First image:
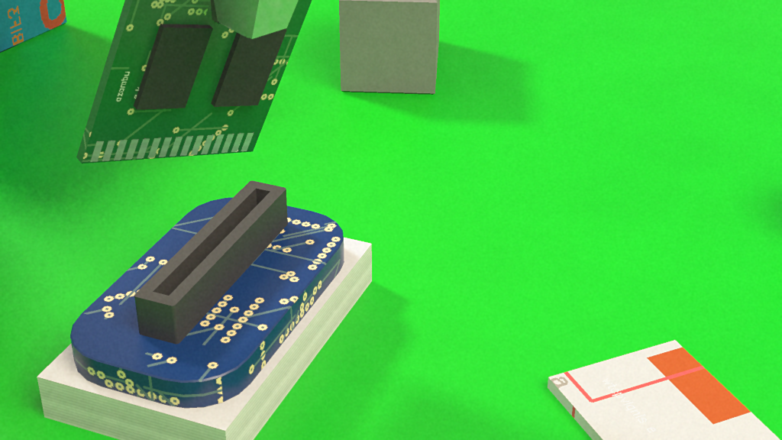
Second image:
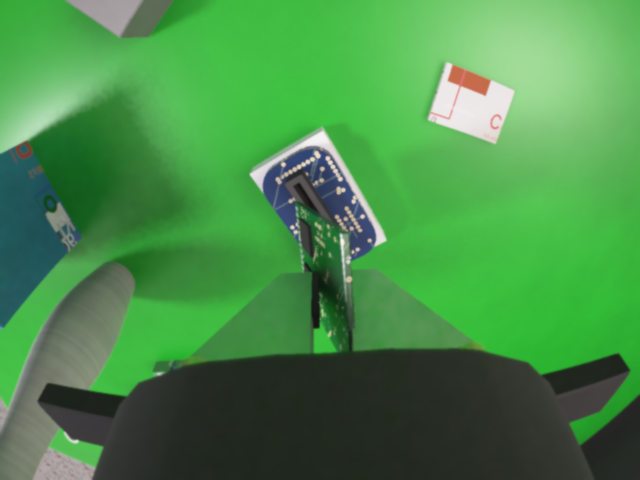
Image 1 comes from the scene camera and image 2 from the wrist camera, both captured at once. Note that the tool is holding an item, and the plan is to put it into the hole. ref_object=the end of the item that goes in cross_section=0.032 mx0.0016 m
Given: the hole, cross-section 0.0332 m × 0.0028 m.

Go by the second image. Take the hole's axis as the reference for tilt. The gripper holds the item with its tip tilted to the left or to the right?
The tip is tilted to the left.

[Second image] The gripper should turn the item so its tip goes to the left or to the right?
So the tip goes to the right.

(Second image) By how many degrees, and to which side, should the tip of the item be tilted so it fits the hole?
12.2° to the right

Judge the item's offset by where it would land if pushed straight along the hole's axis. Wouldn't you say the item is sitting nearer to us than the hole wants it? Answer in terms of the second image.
No

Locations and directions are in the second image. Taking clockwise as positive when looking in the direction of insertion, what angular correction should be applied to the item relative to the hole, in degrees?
-27.2°

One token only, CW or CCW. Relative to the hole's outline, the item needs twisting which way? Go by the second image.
CCW

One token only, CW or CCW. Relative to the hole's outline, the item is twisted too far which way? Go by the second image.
CW

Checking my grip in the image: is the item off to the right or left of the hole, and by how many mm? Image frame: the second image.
Left, 6 mm

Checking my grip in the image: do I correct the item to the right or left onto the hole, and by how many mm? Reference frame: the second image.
Right, 6 mm

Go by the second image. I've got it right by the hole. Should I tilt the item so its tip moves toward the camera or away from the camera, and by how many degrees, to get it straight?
Tip toward the camera, 18.3°

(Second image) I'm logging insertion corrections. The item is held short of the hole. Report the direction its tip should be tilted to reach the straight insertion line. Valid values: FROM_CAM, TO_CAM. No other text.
TO_CAM
